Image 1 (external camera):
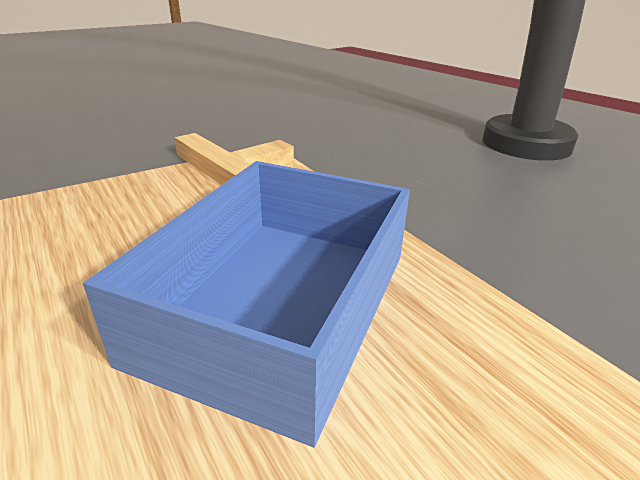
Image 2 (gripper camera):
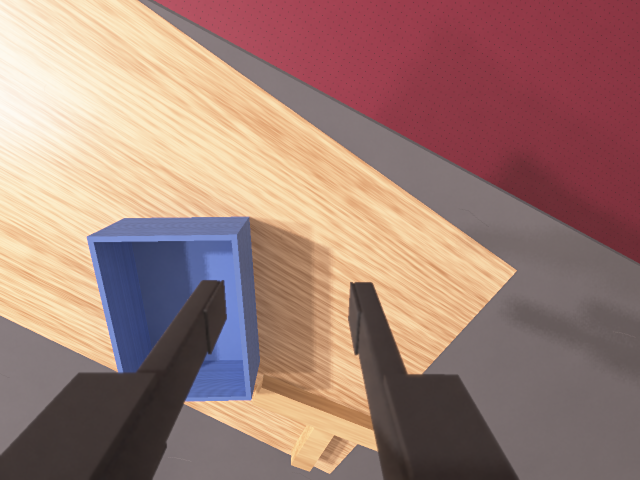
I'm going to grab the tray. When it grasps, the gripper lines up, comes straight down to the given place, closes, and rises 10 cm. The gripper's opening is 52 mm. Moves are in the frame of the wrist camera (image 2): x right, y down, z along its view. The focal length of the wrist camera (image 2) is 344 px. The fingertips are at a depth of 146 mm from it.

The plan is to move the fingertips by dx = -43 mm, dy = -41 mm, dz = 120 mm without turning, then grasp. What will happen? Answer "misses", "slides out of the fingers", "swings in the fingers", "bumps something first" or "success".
bumps something first

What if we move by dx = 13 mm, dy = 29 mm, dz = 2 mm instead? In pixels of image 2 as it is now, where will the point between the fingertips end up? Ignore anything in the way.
[319, 366]

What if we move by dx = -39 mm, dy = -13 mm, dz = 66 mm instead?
[235, 260]

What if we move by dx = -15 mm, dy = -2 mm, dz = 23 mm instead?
[262, 287]

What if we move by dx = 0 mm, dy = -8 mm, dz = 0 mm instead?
[287, 281]

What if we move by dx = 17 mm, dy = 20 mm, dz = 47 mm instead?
[325, 321]

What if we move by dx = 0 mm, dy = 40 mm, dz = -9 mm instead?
[285, 403]

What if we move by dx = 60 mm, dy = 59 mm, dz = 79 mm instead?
[391, 370]

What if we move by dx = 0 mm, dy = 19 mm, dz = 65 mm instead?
[297, 312]
